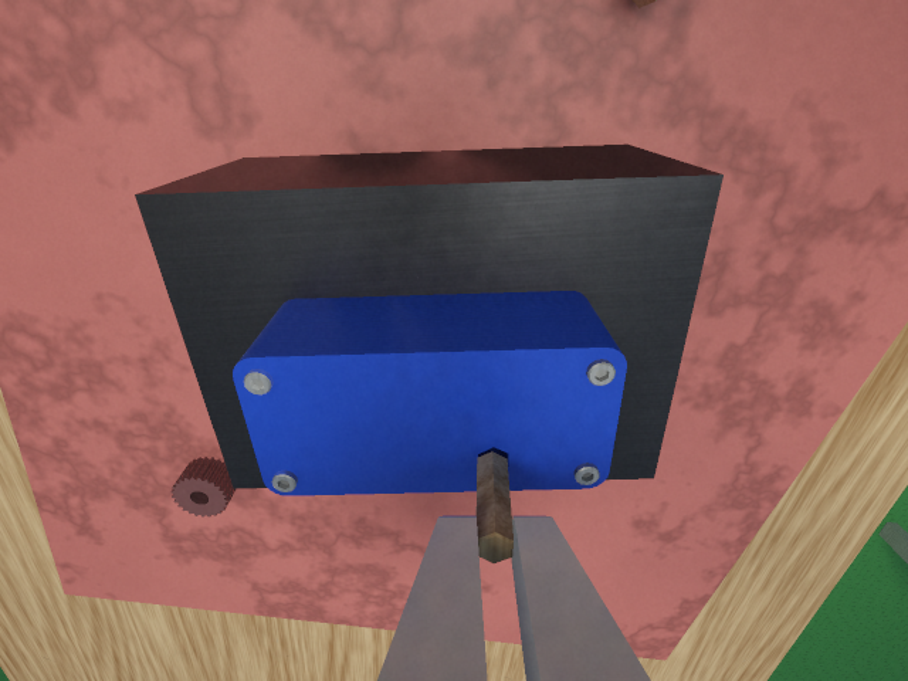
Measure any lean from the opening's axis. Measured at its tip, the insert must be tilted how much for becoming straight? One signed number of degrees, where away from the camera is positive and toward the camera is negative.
-5°

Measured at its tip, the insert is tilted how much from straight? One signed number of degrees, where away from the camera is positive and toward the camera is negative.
+5°

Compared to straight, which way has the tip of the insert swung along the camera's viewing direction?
Away from the camera

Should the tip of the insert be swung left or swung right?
It should be swung left.

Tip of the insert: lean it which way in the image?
Left
